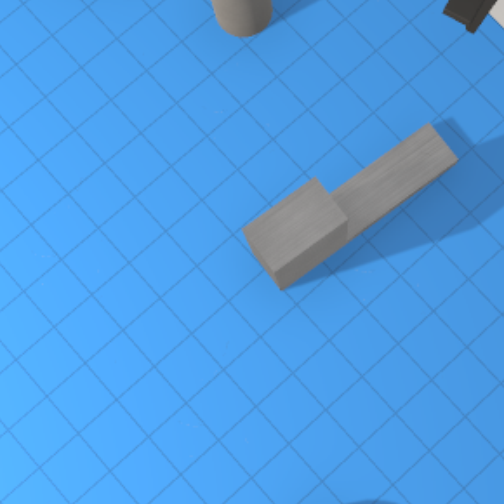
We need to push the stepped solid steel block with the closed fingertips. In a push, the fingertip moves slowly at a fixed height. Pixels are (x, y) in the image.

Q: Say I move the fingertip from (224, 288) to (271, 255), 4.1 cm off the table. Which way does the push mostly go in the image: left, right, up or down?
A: right

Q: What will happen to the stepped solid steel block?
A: It slides along with almost no turn.
